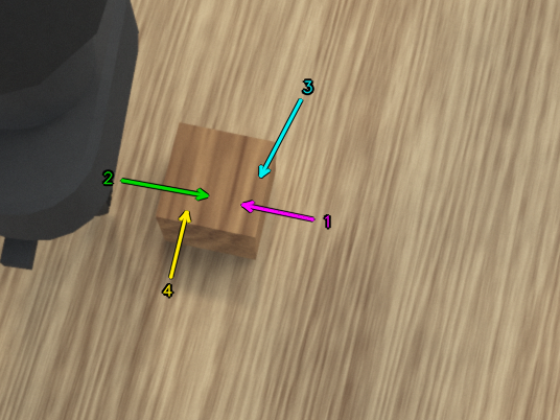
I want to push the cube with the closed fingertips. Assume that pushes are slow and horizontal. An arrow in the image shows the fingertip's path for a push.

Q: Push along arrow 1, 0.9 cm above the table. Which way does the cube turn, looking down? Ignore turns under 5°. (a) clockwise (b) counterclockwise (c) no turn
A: c
